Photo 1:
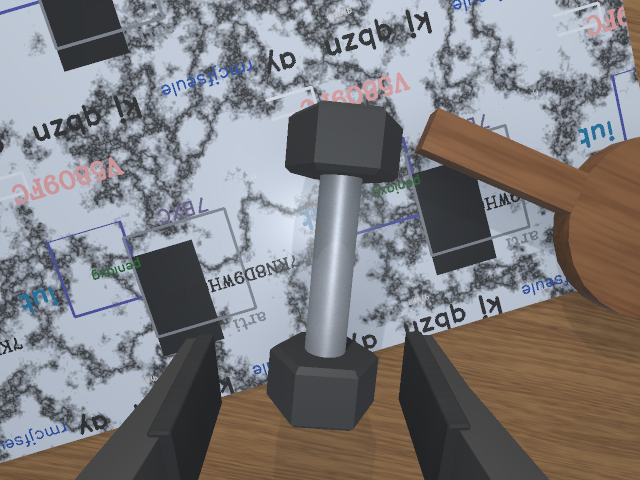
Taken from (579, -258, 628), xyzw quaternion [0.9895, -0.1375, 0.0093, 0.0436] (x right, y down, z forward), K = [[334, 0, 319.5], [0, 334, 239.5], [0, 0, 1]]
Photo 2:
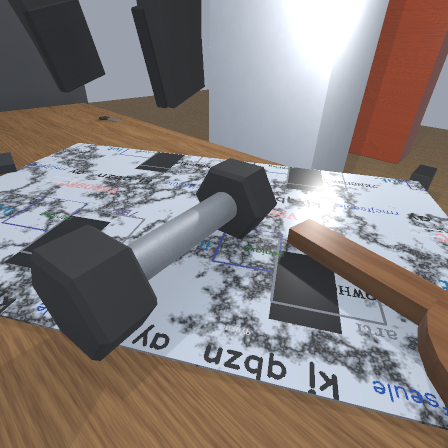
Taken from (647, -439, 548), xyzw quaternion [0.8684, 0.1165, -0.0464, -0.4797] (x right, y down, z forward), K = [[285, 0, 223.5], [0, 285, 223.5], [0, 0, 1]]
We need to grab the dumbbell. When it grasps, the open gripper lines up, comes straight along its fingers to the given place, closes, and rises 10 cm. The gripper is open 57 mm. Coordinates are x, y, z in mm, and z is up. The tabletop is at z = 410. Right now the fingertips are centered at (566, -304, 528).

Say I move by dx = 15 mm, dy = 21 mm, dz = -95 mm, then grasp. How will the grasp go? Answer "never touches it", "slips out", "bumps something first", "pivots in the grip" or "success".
success

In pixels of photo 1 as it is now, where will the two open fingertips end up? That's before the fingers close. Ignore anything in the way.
(276, 253) and (373, 252)

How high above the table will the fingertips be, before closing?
23 mm

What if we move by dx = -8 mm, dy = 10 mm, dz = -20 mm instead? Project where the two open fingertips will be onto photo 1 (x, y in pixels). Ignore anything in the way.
(204, 324) and (359, 322)

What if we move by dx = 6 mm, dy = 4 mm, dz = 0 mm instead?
(233, 350) and (417, 348)

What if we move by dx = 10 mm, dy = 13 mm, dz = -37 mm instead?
(257, 292) and (393, 290)

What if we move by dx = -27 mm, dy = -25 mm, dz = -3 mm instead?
(164, 459) and (340, 454)
